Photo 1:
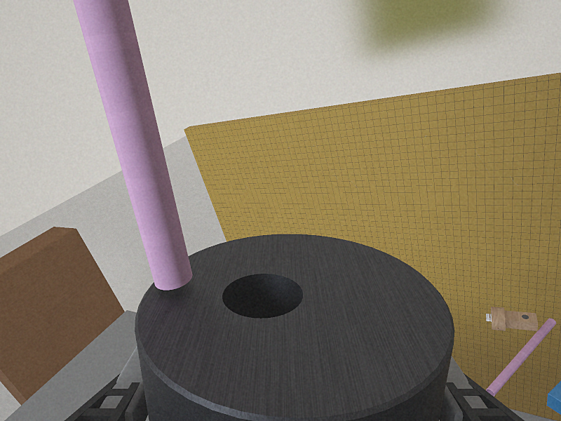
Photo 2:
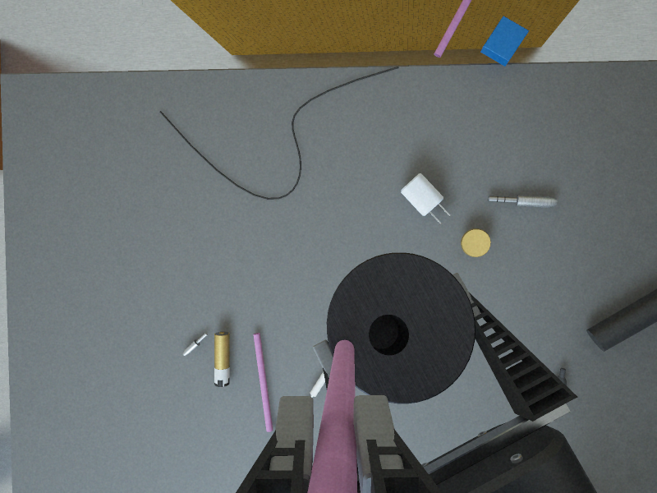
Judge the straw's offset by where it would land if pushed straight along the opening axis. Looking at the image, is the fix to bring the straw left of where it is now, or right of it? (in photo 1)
The fix is to bring it right.
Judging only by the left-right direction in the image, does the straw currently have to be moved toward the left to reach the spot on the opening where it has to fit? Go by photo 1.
No
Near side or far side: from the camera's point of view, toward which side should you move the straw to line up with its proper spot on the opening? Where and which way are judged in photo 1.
Near side
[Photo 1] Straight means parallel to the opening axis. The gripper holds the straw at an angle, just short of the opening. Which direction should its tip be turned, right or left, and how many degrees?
Left, 6 degrees
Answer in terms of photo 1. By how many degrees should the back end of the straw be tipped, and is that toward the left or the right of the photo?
6°, toward the right.
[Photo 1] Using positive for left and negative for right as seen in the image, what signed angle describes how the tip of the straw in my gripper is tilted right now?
-6°
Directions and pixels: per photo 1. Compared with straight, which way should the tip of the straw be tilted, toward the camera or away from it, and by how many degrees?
Toward the camera, 3°
